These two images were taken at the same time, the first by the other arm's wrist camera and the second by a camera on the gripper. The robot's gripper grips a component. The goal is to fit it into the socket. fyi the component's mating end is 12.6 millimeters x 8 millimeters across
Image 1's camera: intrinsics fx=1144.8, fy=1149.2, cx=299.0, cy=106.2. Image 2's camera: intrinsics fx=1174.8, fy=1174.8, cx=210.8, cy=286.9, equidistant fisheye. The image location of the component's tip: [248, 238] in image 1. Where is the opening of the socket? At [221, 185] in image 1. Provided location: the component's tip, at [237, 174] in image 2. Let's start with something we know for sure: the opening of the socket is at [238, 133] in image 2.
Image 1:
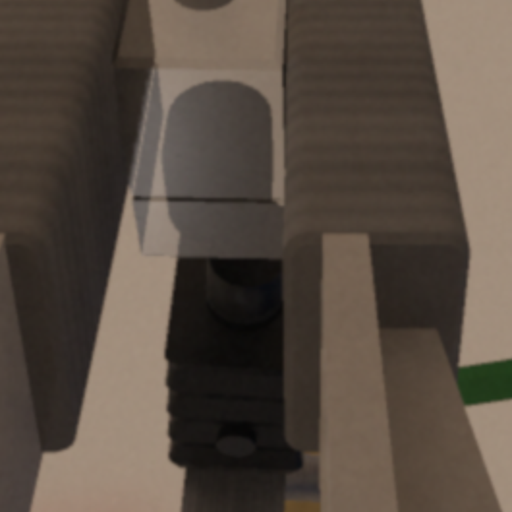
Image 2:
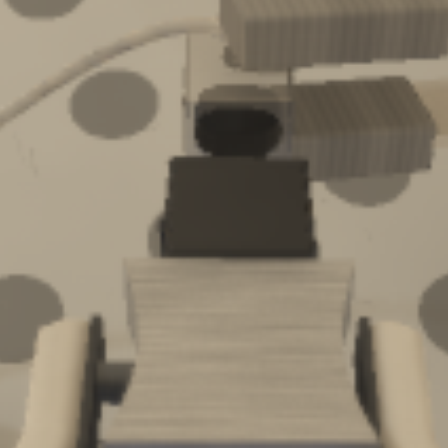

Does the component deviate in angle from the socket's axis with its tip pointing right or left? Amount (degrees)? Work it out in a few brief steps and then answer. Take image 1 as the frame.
Tip at [248, 238]
50 mm back along its center line: [237, 479]
If it were straight, that would be at [262, 477]
The difference has a component of 25.5 px left
At about 7.66 px/mm, that's 25.5 / 7.66 = 3.3 mm
Its tail end leans asin(3.3 / 50) = 4° that way, so its tip points right
Final answer: Right, 4°
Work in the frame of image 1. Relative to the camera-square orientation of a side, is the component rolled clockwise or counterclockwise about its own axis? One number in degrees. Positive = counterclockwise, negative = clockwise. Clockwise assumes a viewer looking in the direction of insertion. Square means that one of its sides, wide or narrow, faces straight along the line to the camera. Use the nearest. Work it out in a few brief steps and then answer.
Across its tip, its midline runs from [210, 236] to [285, 240]
Square to the camera, that would run from [210, 236] to [286, 240]
So it's rolled about 1° counterclockwise
Final answer: 1
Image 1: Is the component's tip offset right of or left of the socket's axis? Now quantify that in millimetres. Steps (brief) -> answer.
Tip at [248, 238], socket at [221, 185]
Gap along the axis ≈ 8.0 mm
Pushed straight in, it lands at [245, 185]
Its miss has a component of 23.3 px right
Scale that way ≈ 10.53 px/mm
Offset = 23.3 / 10.53 = 2.2 mm
Final answer: Right, 2.2 mm
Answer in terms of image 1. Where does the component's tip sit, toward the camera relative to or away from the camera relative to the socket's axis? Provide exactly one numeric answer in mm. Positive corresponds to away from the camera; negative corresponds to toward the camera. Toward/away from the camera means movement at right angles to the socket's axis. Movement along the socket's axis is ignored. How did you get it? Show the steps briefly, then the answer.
Image 1: tip at [248, 238], socket at [221, 185]
Image 2: tip at [237, 174], socket at [238, 133]
Let g be the gap along the axis, d the offset away from image 1's camera, and s the offset to the right in image 1
s ≈ 2.2 mm
In image 1 it looks 5.5 mm out along the axis: 0.66 g - 0.75 d + 0.01 s = 5.5
In image 2 it looks 0.0 mm across the axis (right is positive): -0.99 d - 0.13 s = 0.0
Solving: g = 8.0 mm, d = -0.3 mm
Final answer: -0.3
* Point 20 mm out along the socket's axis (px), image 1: [231, 308]
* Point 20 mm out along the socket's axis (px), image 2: [237, 210]
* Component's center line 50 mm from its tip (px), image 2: [239, 396]
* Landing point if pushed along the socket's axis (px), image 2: [237, 144]
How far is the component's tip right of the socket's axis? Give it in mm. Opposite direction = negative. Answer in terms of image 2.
0.0
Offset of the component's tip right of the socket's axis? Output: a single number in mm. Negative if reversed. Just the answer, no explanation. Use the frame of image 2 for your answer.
0.0
